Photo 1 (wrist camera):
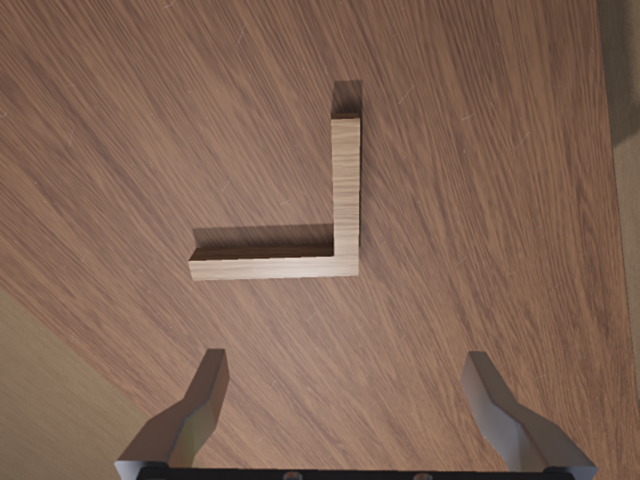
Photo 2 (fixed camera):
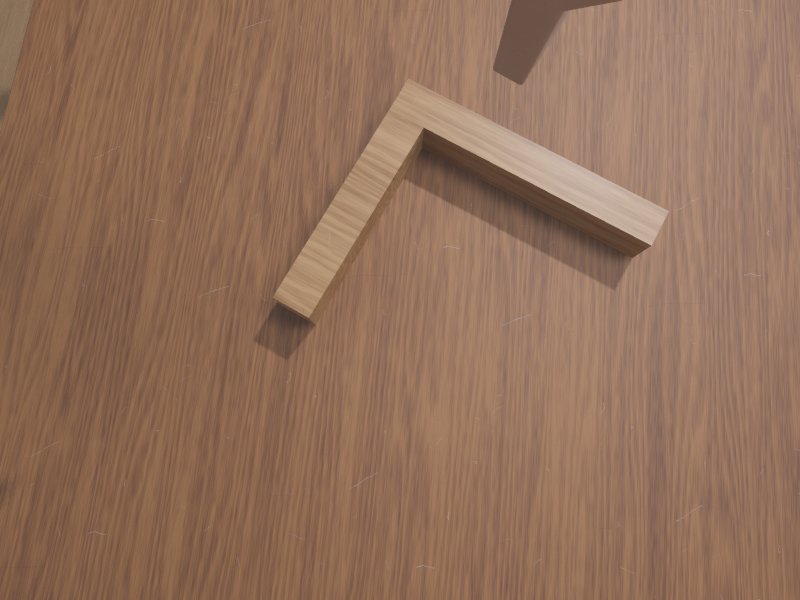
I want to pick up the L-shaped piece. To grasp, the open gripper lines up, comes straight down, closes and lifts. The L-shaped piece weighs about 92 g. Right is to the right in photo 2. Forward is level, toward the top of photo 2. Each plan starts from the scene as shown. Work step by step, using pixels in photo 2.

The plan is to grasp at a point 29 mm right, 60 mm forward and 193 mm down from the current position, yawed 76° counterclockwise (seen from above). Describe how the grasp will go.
Open fingertips: (361, 178) and (478, 73)
Their height above the table: 11 mm
Way in: a finger hits the L-shaped piece at (360, 187).
Answer: A finger hits the L-shaped piece on the way in.

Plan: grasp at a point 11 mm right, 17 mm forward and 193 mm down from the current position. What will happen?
Open fingertips: (319, 154) and (461, 239)
Their height above the table: 10 mm
Way in: clear.
The fingers overlap it by 14 mm from their tips.
Width at the pads: 22 mm
Once gripped, the pads press on it head-on.
Weight: about 92 g
Center of mass: (448, 190), 43 mm horizontally from the middle of where it's gripped
The pads can hold that.
Answer: It's held firmly, and lifts cleanly.

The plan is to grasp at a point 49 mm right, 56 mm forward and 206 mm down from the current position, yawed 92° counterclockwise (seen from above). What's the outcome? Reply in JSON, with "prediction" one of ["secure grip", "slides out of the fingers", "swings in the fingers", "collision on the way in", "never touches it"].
Open fingertips: (415, 206) and (491, 79)
Their height above the table: -2 mm
Way in: a finger hits the table at (428, 213).
Answer: {"prediction": "collision on the way in"}

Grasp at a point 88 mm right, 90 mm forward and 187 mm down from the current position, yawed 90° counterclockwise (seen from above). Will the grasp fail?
Open fingertips: (481, 137) and (562, 11)
Their height above the table: 17 mm
Way in: a finger hits the L-shaped piece at (468, 123).
Answer: Yes.

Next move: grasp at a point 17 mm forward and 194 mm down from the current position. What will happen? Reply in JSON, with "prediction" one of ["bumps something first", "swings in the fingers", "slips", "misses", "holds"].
Open fingertips: (300, 153) and (441, 238)
Their height above the table: 10 mm
Way in: clear.
The fingers overlap it by 15 mm from their tips.
Width at the pads: 22 mm
Once gripped, the pads press on it head-on.
Weight: about 92 g
Center of mass: (448, 190), 46 mm horizontally from the middle of where it's gripped
The pads can hold that.
Answer: {"prediction": "holds"}
